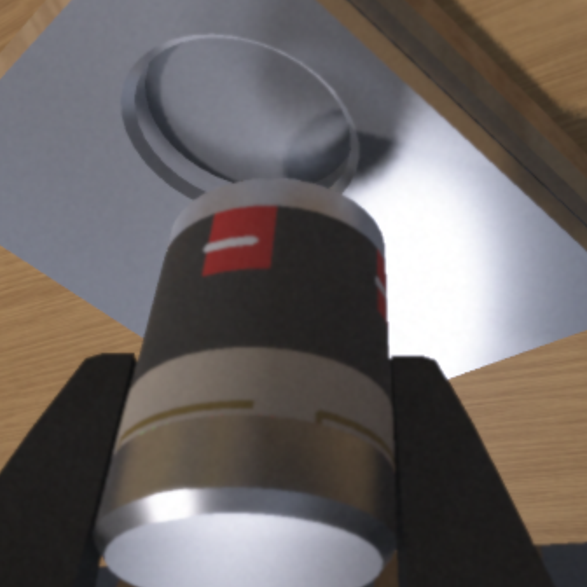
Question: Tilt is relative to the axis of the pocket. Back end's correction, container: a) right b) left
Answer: b
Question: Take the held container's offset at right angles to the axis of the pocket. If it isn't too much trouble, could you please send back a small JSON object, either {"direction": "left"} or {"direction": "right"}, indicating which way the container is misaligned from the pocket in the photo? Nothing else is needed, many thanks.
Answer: {"direction": "right"}
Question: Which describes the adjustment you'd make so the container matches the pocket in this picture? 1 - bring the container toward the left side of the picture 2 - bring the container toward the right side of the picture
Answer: 1
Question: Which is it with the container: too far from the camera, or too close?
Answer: Too far from the camera, 8 mm.
